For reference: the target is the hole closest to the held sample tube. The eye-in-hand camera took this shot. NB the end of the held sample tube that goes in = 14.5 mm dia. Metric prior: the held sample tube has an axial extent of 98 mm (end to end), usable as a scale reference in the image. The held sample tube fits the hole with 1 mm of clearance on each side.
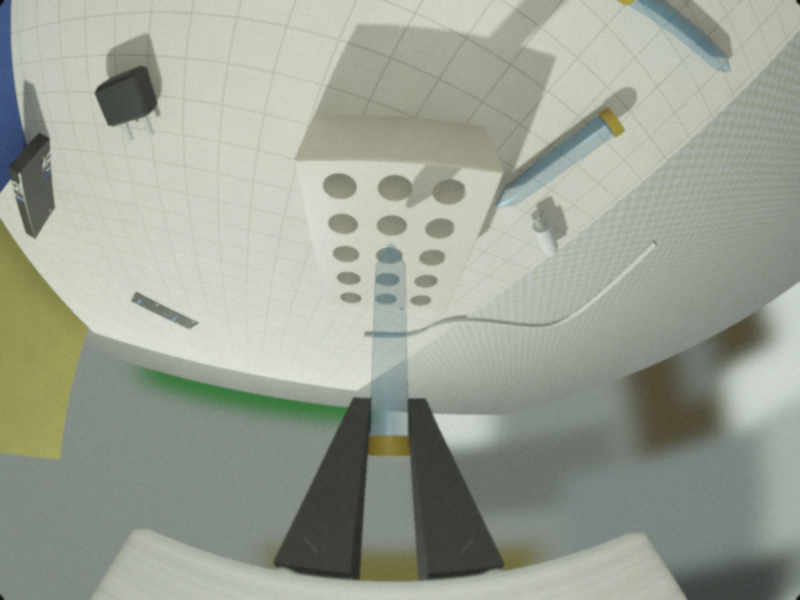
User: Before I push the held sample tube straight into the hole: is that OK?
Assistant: Yes. It's lined up and straight, so slide it straight in.
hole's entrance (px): (391, 225)
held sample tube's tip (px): (391, 245)
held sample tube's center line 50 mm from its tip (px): (389, 338)
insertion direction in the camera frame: [0.00, -0.87, 0.50]
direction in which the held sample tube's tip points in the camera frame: [0.00, -0.87, 0.50]
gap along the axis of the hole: 13 mm
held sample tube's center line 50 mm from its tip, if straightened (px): (389, 338)
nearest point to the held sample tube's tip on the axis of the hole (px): (391, 245)
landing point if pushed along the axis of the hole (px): (391, 226)
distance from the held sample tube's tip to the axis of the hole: 0 mm
